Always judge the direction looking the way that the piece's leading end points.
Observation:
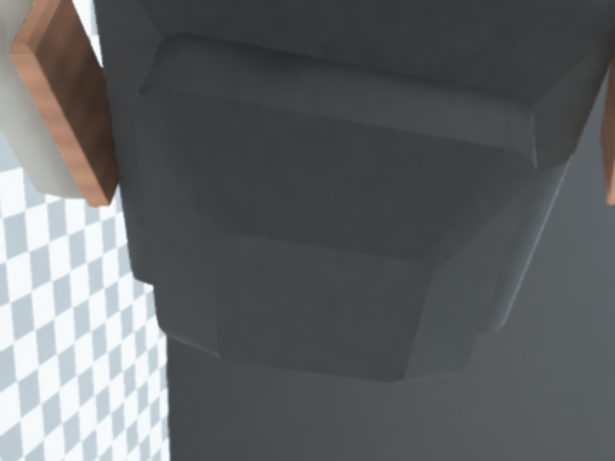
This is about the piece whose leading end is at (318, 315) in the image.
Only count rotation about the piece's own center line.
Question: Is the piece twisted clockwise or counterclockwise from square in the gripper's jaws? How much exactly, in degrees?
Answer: counterclockwise, 13 degrees
